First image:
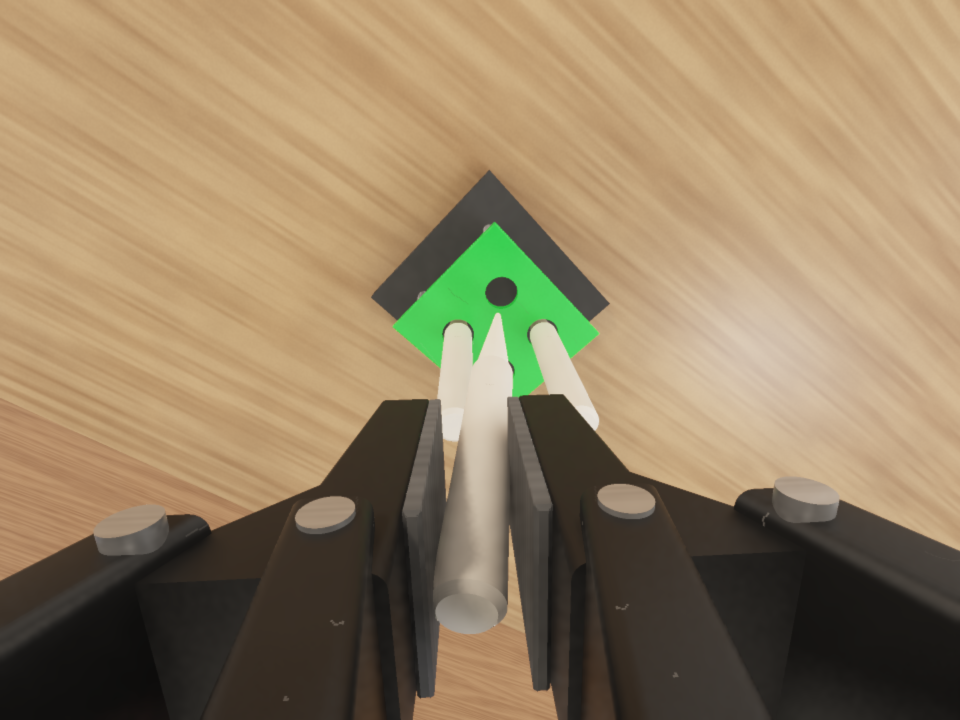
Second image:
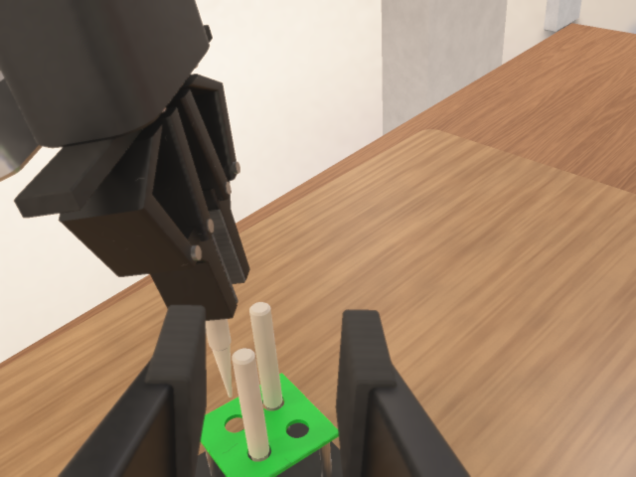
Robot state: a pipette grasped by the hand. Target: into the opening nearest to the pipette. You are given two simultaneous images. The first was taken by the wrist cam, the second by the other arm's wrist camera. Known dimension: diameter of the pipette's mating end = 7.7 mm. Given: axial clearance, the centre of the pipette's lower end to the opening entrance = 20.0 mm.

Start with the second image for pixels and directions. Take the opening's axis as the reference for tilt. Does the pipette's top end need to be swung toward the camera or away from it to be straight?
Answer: The top end needs to be swung away from the camera.
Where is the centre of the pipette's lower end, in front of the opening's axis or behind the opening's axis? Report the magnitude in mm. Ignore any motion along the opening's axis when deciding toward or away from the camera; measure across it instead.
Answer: in front, 2 mm
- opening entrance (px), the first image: (501, 293)
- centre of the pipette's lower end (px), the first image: (497, 315)
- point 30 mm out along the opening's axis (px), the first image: (509, 325)
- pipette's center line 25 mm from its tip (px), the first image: (493, 354)
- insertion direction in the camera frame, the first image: [-0.05, -0.43, 0.90]
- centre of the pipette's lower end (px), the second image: (230, 396)
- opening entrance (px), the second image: (236, 423)
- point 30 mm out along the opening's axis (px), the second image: (226, 375)
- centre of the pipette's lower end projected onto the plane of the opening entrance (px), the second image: (236, 427)
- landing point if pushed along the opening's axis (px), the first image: (494, 295)
